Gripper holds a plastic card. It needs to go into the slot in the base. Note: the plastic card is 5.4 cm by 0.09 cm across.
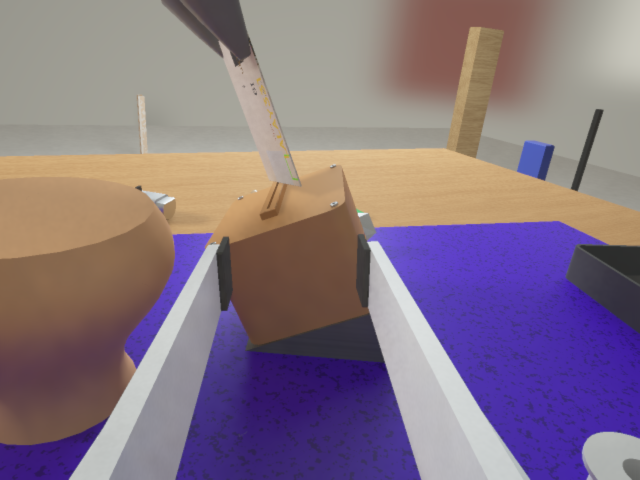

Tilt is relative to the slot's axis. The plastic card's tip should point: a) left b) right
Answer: b

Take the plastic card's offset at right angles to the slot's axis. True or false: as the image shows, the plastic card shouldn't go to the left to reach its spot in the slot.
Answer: False

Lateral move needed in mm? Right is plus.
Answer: -8.1 mm

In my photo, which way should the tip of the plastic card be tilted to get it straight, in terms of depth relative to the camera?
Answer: Away from the camera

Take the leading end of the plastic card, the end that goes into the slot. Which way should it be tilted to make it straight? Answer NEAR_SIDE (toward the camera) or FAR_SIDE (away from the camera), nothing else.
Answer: FAR_SIDE

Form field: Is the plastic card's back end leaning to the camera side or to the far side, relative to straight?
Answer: The back end leans 2° to the far side.
